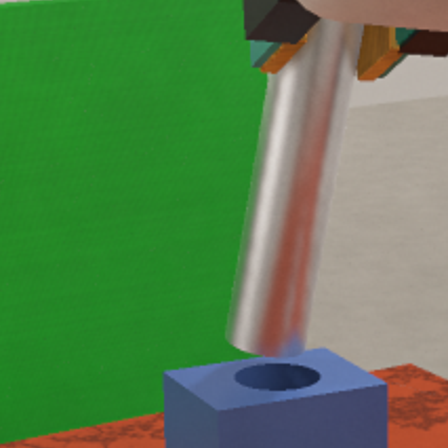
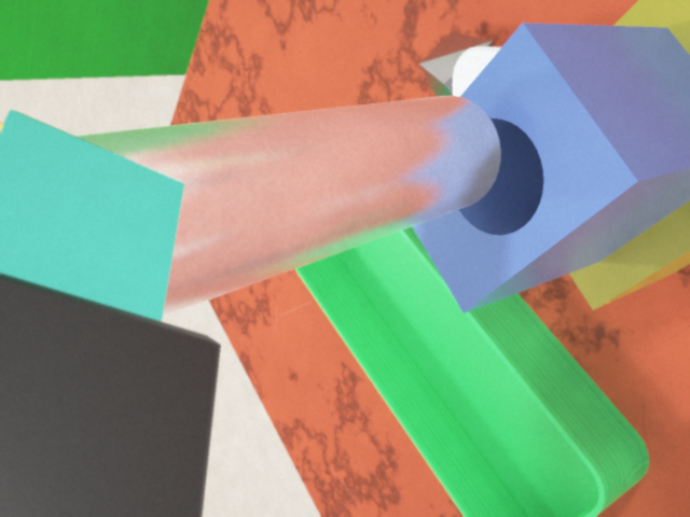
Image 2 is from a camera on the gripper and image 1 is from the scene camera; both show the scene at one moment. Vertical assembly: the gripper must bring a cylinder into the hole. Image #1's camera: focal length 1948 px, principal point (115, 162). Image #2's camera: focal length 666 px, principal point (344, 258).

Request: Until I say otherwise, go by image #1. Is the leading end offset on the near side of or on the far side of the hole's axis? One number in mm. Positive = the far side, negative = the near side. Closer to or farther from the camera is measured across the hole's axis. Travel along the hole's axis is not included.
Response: 8.3
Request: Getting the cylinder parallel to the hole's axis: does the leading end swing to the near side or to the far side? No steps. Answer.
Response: near side
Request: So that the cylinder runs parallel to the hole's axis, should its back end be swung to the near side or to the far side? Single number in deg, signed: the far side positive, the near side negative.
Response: 3
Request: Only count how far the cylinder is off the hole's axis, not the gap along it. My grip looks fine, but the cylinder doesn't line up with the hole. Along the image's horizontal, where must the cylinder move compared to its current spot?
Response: To the right of it.
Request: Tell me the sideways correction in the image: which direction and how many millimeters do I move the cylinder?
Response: Right, 4.1 mm
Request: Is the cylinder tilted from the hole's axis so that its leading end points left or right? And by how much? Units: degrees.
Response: left, 10°
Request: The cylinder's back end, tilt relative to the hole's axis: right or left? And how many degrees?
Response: right, 10°
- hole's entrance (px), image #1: (277, 376)
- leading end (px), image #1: (265, 341)
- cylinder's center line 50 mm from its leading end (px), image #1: (289, 205)
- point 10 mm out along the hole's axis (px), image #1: (277, 348)
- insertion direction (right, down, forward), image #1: [0.03, 0.98, 0.20]
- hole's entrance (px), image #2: (493, 177)
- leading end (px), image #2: (449, 153)
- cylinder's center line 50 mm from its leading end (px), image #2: (317, 183)
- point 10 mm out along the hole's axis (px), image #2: (467, 182)
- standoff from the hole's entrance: 10.0 mm
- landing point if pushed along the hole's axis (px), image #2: (474, 149)
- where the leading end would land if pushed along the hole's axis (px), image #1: (265, 369)
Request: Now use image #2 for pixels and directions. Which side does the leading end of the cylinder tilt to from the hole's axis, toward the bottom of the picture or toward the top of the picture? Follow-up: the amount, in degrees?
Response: up, 3°
